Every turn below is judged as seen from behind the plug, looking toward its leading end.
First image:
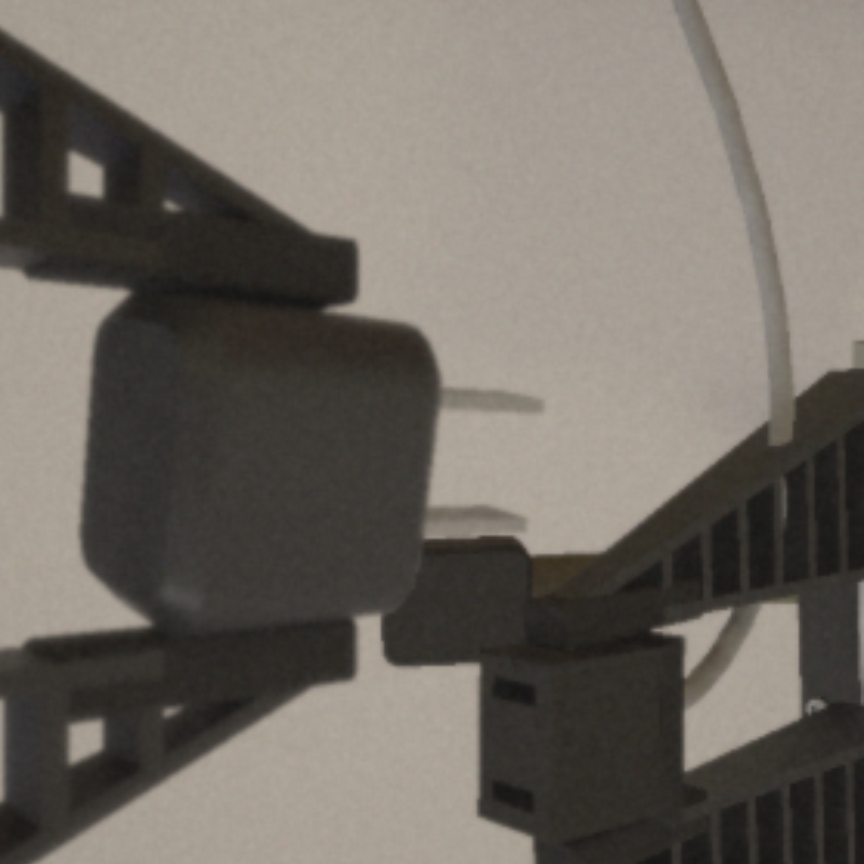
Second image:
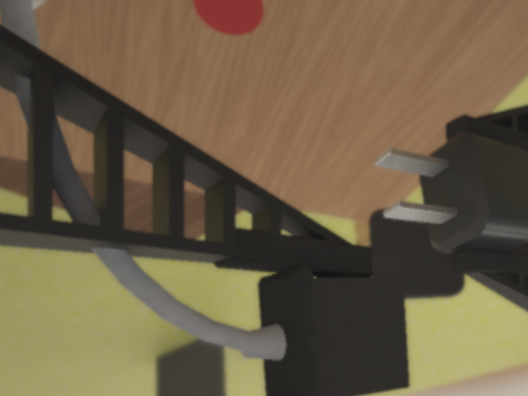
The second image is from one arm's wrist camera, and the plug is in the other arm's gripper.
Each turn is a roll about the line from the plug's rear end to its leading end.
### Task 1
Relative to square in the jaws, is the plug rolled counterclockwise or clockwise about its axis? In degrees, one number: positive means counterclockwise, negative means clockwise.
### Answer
-11

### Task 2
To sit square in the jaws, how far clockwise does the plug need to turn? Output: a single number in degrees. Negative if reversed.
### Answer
-11
